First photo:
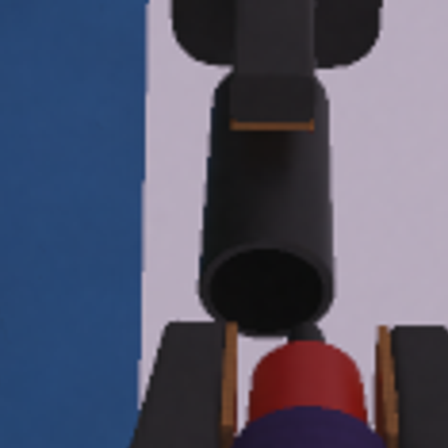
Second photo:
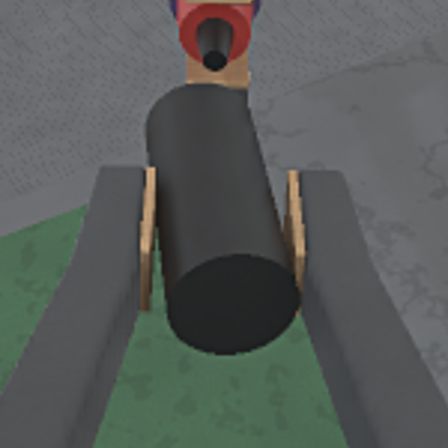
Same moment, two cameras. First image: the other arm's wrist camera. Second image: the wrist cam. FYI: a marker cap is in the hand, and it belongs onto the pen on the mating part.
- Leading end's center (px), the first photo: (266, 291)
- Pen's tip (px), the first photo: (305, 336)
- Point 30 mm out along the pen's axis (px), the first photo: (303, 203)
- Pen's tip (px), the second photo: (214, 61)
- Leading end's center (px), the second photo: (198, 126)
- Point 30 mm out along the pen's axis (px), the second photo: (215, 167)
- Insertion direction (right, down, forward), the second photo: [0.02, -0.46, 0.89]
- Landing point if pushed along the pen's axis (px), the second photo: (199, 85)
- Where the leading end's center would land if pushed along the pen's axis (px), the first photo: (264, 352)

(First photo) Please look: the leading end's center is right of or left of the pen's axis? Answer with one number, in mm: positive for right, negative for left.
-5.0

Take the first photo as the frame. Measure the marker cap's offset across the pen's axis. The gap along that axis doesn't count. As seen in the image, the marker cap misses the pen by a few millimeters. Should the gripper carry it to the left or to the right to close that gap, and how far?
To the right, 5.0 mm

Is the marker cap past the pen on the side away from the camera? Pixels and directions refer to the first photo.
Yes

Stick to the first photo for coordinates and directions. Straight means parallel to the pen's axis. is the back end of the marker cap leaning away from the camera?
no

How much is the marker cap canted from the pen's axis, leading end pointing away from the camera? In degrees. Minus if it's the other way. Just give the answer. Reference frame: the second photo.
0

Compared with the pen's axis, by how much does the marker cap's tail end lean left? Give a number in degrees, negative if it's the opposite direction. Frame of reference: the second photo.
-7

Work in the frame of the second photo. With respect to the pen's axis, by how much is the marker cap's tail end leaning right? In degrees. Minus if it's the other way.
7
